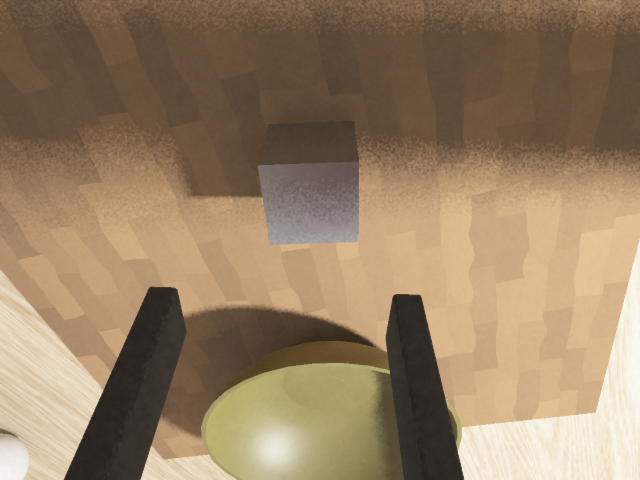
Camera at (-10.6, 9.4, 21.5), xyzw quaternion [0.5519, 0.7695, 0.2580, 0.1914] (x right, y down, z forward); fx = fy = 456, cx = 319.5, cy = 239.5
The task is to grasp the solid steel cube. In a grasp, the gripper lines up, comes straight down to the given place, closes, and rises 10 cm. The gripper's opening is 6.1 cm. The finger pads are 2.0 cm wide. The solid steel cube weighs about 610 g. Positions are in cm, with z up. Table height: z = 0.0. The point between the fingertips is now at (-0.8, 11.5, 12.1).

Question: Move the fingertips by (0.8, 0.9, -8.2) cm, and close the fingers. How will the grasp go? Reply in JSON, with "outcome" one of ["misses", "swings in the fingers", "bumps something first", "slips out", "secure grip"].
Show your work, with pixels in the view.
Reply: Open fingertips: (244, 193) and (378, 198)
Their height above the table: 3.8 cm
Way in: clear.
The fingers overlap it by 0.5 cm from their tips.
Width at the pads: 4.3 cm
Once gripped, the pads press on it about 5° from head-on.
Weight: about 610 g
Center of mass: (312, 181), 0.2 cm horizontally from the middle of where it's gripped
The pads can hold that.
Answer: {"outcome": "secure grip"}

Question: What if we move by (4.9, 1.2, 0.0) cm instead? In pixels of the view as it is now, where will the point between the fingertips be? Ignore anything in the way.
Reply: (280, 408)

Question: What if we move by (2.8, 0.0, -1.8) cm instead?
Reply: (268, 327)

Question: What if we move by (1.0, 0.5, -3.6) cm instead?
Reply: (297, 263)

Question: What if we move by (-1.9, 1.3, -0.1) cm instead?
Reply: (349, 276)

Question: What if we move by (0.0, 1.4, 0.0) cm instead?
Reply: (331, 323)

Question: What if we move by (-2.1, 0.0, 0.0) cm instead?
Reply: (307, 261)

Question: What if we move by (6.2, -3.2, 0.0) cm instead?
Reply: (154, 405)

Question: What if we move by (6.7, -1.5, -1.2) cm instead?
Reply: (206, 394)
